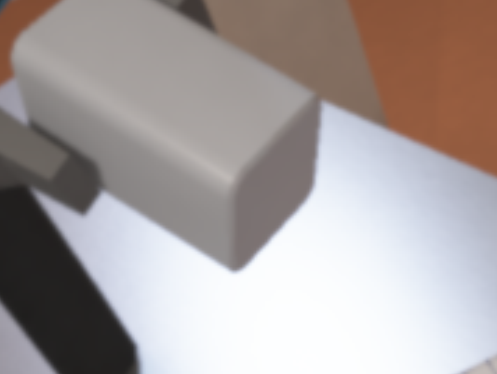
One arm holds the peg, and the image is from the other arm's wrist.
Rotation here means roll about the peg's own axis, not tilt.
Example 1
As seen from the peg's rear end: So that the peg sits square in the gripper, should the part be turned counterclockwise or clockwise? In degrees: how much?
19 degrees clockwise
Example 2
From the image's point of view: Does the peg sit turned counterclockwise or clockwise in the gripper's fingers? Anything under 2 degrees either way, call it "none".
Clockwise
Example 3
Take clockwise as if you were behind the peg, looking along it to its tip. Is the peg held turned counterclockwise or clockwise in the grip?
Counterclockwise
